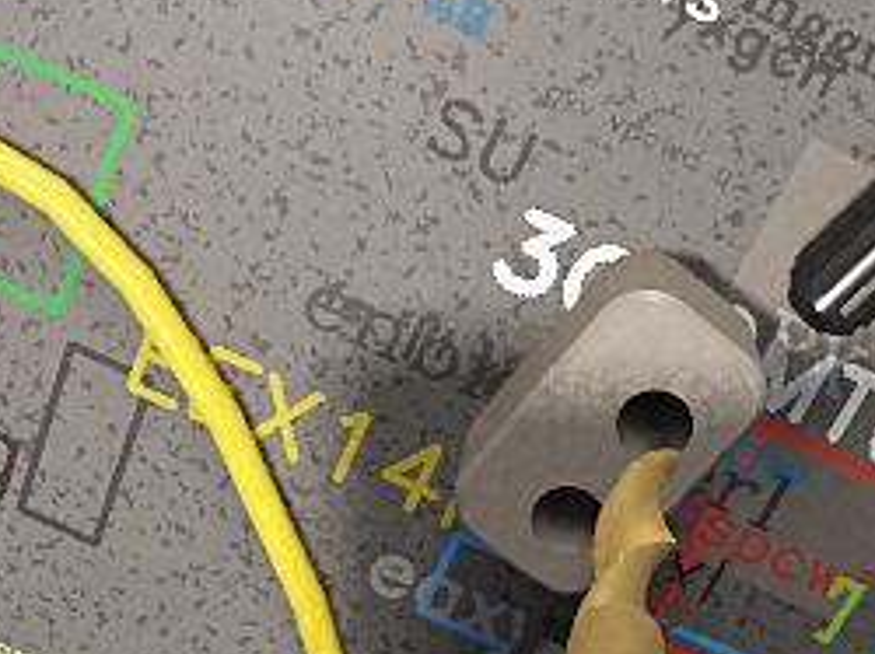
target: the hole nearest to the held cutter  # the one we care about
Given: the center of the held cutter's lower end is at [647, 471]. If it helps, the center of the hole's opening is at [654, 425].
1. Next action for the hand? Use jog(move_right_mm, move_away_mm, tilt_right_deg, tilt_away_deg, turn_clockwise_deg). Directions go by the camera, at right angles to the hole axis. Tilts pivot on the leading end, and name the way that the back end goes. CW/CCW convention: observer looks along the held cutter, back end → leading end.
jog(1.3, -2.4, 5, 0, 0)
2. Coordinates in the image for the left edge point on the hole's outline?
[616, 427]
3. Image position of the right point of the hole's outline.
[693, 424]
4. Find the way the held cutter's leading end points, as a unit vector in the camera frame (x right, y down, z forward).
[0.11, -0.47, 0.88]
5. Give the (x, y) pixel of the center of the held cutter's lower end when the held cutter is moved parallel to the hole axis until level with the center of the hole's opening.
[645, 442]
